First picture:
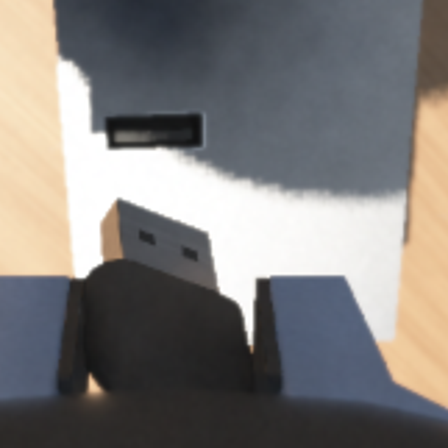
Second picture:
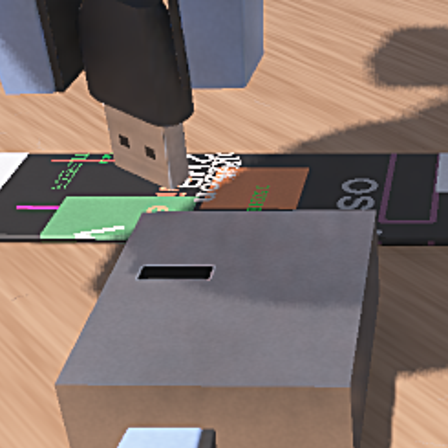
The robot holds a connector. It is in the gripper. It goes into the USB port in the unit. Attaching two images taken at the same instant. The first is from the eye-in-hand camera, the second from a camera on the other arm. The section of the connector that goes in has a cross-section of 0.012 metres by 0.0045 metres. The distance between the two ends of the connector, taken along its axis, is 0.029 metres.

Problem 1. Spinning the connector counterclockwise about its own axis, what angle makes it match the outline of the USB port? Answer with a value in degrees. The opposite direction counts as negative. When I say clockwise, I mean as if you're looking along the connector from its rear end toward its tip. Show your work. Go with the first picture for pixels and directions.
Across its tip, its midline runs from (106, 208) to (200, 244)
Matched to the USB port, that would run from (100, 231) to (207, 223)
So it's rolled about 31° clockwise
Answer: 31
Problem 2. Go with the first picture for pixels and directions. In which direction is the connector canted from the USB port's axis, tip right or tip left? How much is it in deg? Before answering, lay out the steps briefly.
Tip at (154, 227)
20 mm back along its center line: (170, 353)
If it were straight, that would be at (156, 326)
The difference has a component of 12.9 px right
At about 10.17 px/mm, that's 12.9 / 10.17 = 1.3 mm
Its rear end leans asin(1.3 / 20) = 4° that way, so its tip points left
Answer: Left, 4°
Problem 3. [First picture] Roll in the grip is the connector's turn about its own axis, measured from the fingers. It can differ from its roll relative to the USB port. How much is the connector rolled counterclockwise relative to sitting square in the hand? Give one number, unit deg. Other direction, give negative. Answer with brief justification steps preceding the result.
Across its tip, its midline runs from (106, 208) to (200, 244)
Square in the fingers, that would run from (100, 230) to (207, 224)
So it's rolled about 29° clockwise
Answer: -29
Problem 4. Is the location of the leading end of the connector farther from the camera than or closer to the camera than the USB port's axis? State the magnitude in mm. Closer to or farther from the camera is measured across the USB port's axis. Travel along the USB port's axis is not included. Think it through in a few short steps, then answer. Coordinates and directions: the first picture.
The first picture: tip at (154, 227), USB port at (153, 132)
The second picture: tip at (152, 171), USB port at (175, 273)
Let g be the gap along the axis, d the offset away from the first picture's camera, and s the offset to the right in the first picture
s ≈ -0.2 mm
In the first picture it looks 10.5 mm out along the axis: 0.41 g + 0.91 d = 10.5
In the second picture it looks 15.9 mm out along the axis: 0.88 g - 0.45 d - 0.14 s = 15.9
Solving: g = 19.5 mm, d = 2.8 mm
Answer: Farther, 2.8 mm
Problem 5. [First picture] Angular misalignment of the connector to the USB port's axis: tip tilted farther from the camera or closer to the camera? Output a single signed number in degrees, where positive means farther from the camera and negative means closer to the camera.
-10
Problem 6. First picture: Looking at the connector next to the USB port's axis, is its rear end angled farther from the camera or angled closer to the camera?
Farther
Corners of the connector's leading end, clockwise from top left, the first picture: (116, 194), (210, 231), (190, 258), (97, 223)
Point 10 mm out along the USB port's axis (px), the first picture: (154, 167)
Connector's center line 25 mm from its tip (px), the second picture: (128, 19)
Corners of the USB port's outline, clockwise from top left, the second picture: (143, 266), (213, 266), (208, 280), (136, 280)
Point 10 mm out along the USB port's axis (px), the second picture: (166, 218)
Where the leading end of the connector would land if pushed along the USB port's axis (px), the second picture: (170, 281)
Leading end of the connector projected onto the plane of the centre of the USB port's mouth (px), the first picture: (152, 152)
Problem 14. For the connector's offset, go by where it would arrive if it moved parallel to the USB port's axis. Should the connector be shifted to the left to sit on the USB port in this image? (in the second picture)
No
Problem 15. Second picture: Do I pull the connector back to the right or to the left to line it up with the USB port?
right
